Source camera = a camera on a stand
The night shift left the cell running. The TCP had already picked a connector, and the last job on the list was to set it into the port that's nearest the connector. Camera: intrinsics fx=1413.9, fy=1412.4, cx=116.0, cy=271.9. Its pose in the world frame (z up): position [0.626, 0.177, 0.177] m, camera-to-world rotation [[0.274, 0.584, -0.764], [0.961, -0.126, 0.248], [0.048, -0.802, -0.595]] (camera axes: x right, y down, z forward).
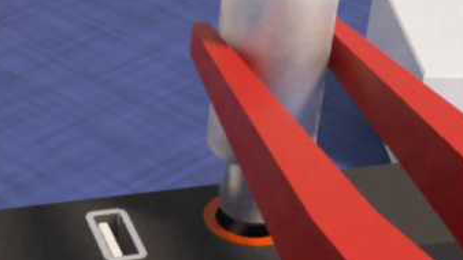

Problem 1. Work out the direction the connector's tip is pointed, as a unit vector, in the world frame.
[0.00, -0.01, -1.00]

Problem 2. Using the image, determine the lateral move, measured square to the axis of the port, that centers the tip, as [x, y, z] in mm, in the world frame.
[0.0, 0.0, 0.0]

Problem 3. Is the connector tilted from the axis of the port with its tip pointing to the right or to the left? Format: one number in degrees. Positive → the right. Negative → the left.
-0.4

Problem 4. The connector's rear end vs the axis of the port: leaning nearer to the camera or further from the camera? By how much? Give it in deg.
further, 0.2°
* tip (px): (250, 212)
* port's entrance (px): (250, 218)
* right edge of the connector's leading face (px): (274, 215)
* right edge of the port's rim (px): (285, 222)
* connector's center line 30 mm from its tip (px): (272, 54)
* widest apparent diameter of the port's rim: 71 px
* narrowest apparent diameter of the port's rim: 39 px
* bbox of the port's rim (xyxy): [215, 198, 285, 238]
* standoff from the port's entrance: 1.1 mm
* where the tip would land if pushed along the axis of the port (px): (250, 217)
